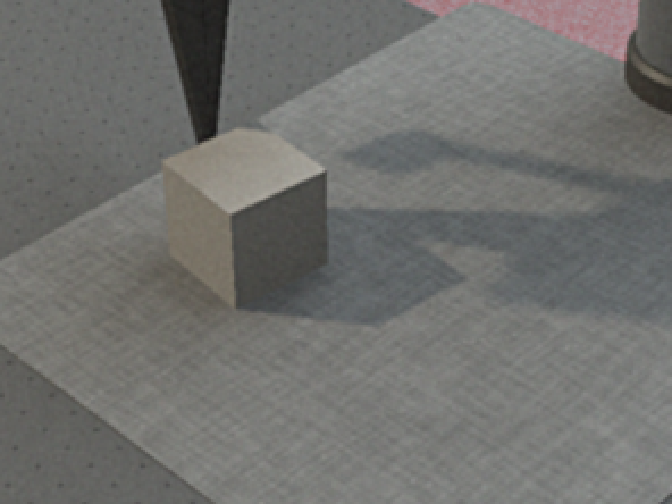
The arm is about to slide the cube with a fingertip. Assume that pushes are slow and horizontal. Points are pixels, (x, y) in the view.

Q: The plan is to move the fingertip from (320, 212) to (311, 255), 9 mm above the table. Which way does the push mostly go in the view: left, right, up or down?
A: down

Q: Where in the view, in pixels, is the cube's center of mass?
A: (246, 213)

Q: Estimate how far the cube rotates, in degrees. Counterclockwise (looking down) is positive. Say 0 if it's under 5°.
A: -28
